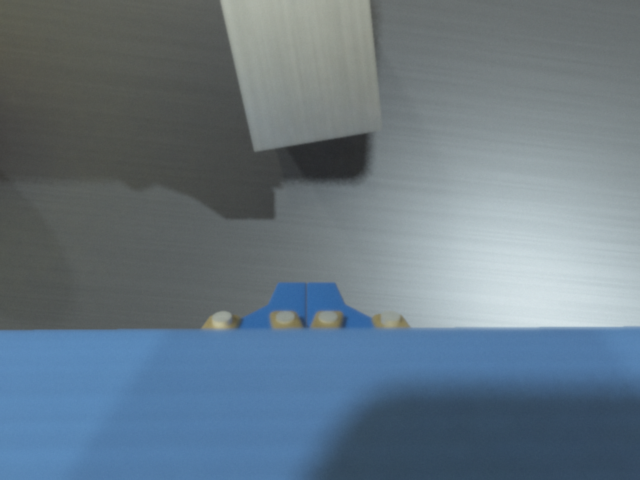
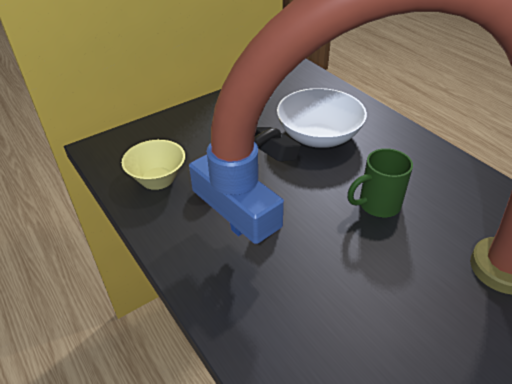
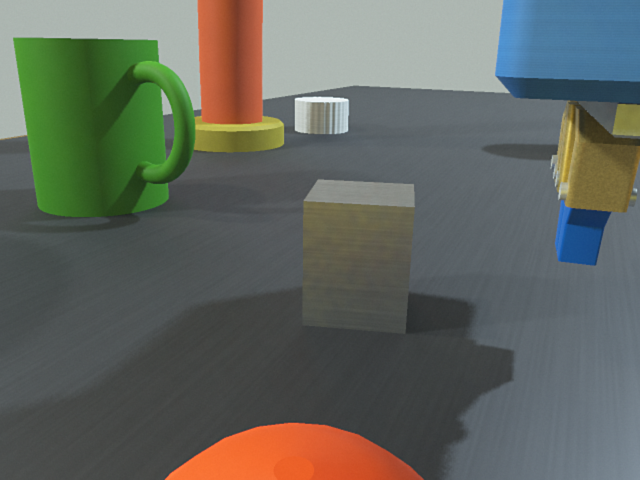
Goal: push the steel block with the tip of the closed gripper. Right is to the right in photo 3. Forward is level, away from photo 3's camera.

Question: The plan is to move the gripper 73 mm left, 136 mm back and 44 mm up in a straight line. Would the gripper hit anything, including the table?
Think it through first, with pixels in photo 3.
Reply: Path of the gripper's tip: (574, 253) to (370, 385)
Height above the table: 29 mm to 73 mm
Nothing is in the way.
Answer: No.
